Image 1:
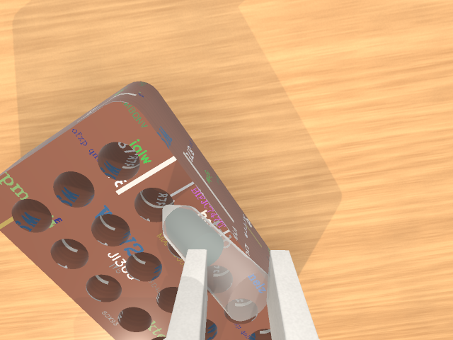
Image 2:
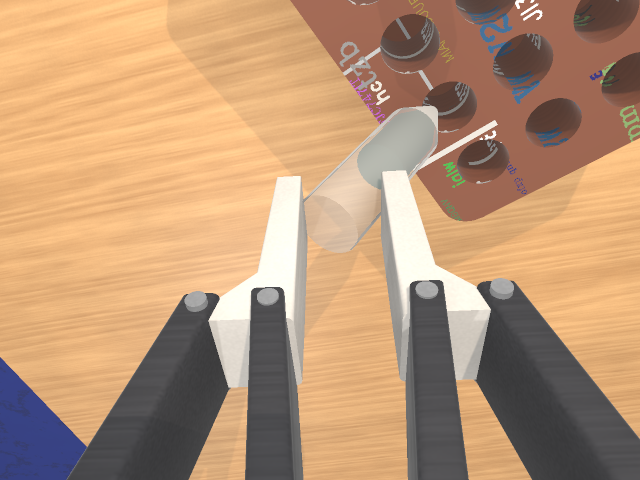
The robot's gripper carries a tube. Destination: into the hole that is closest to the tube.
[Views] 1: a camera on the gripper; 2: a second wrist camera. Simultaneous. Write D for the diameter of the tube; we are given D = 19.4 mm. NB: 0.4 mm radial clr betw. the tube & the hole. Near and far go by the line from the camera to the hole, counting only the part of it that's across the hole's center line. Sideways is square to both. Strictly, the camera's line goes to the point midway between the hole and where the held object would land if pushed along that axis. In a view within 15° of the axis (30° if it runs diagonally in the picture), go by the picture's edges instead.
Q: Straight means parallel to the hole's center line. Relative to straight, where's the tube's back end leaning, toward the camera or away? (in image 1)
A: It's leaning toward the camera.
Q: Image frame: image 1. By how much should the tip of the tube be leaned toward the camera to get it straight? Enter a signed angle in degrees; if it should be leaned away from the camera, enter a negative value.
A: 12°
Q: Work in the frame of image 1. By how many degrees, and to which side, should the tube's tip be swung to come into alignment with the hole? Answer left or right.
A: 29 degrees, right
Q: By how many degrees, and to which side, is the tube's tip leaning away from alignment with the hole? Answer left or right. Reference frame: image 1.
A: 29 degrees, left
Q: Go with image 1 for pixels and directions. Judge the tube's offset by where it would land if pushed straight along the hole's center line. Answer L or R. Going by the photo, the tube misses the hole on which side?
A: R
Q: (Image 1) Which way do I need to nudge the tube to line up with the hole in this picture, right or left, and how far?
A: Left, 7 mm
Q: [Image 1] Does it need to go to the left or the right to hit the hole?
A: left
